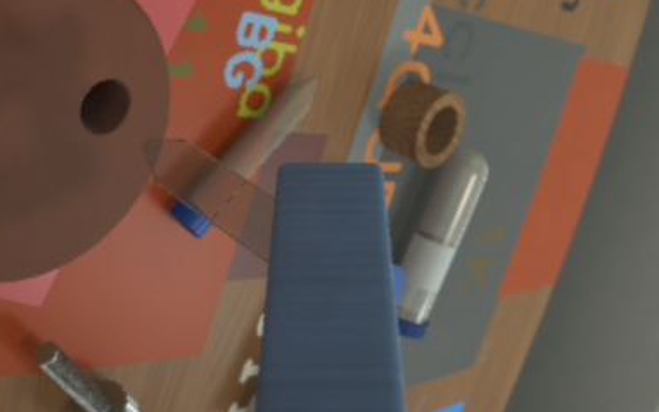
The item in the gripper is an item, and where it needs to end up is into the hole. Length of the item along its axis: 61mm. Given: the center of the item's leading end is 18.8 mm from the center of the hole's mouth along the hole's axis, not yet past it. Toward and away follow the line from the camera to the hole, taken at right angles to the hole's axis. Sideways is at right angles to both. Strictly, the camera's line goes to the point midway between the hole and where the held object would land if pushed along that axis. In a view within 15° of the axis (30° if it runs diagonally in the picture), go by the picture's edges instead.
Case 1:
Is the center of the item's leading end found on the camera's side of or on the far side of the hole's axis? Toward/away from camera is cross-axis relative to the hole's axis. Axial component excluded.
Camera's side

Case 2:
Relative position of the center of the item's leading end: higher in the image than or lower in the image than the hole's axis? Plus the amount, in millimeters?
Lower, 2 mm
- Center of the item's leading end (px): (147, 144)
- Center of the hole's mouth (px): (106, 107)
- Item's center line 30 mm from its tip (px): (246, 213)
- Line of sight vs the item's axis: 44°
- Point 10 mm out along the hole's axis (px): (132, 124)
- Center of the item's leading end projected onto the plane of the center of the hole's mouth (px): (96, 110)
